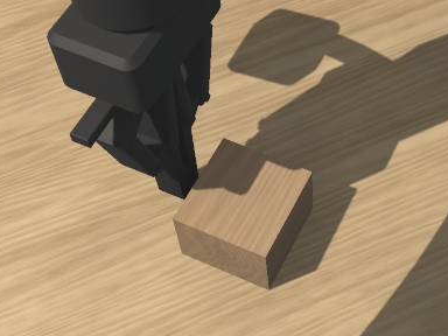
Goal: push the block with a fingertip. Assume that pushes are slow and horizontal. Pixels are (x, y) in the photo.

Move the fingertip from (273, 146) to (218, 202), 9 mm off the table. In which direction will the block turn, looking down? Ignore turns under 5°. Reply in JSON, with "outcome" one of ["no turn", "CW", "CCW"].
{"outcome": "CCW"}
